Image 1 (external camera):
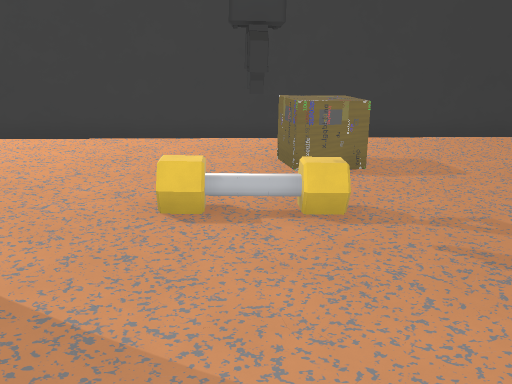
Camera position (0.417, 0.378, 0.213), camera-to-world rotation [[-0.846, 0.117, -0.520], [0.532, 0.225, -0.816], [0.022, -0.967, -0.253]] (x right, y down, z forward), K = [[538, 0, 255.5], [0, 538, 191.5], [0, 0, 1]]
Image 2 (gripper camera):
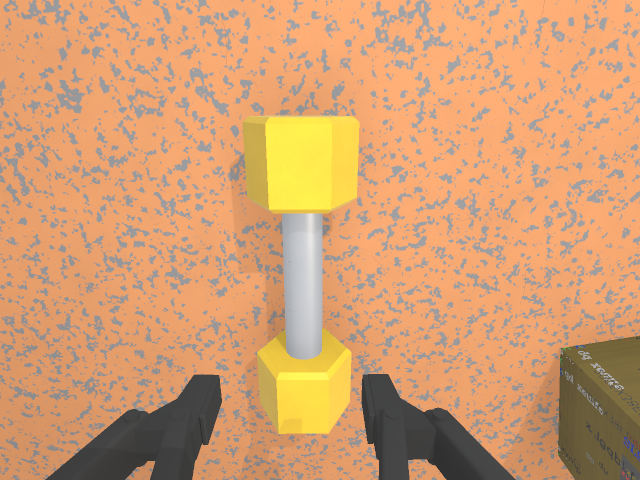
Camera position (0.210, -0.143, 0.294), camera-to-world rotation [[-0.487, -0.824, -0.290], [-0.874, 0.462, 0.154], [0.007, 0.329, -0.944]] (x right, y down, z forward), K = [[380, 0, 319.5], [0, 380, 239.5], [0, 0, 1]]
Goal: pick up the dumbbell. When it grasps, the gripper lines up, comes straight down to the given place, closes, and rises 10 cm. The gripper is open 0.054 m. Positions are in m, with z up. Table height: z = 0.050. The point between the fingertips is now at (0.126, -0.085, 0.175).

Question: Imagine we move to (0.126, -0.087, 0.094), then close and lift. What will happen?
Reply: The fingers miss it, and close on air.

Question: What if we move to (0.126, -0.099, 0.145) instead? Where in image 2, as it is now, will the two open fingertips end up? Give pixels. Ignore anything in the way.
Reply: (263, 329) and (382, 329)

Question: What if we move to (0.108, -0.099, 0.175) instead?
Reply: (275, 406) and (412, 405)

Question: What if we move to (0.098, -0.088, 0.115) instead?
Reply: (279, 347) and (376, 346)

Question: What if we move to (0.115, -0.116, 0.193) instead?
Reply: (302, 413) and (464, 412)
